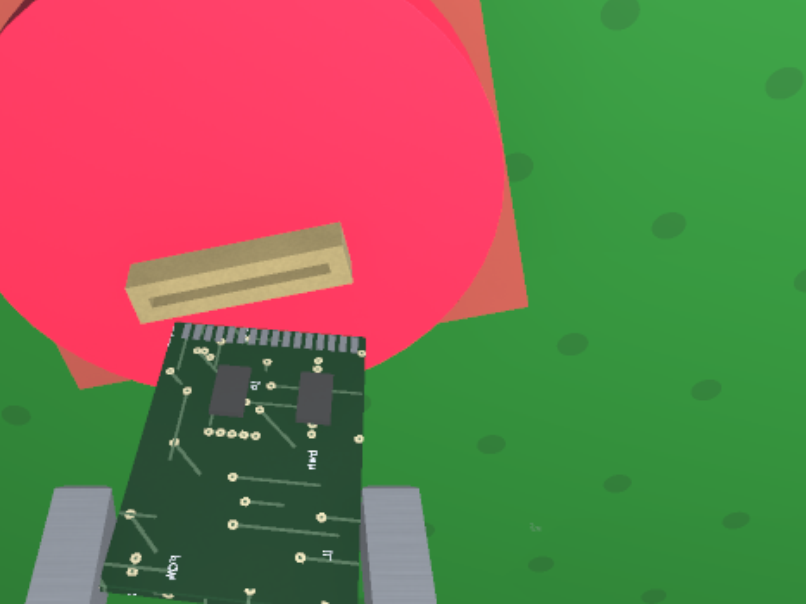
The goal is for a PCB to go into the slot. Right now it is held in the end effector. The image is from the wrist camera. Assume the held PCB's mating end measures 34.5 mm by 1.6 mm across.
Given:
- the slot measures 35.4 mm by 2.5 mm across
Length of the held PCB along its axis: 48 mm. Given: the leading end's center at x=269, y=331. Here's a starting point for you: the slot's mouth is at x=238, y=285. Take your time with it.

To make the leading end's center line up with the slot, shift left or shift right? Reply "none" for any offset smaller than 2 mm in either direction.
left
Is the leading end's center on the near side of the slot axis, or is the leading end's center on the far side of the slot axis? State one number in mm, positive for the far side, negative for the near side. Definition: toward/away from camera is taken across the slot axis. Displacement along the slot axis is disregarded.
1
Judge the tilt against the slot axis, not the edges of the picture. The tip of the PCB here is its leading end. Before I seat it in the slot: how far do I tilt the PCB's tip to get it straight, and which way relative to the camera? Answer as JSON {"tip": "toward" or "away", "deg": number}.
{"tip": "away", "deg": 2}
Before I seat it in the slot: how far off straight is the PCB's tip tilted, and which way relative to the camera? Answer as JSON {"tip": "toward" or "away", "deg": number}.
{"tip": "toward", "deg": 2}
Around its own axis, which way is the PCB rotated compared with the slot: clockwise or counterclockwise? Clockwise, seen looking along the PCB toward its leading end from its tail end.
clockwise
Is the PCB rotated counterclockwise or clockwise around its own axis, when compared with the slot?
clockwise
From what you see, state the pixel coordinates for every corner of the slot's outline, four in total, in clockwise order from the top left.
x=148, y=298, x=328, y=263, x=331, y=273, x=152, y=307
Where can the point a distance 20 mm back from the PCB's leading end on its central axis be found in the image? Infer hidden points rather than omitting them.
x=254, y=425
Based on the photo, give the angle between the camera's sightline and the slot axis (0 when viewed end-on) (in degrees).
42
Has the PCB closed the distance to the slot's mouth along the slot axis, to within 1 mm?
no
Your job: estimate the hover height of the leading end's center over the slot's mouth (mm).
10
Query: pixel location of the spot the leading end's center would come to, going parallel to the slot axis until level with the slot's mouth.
x=270, y=293
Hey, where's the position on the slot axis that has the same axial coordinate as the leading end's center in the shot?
x=235, y=324
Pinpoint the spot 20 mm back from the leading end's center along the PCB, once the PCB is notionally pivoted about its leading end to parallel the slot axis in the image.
x=267, y=423
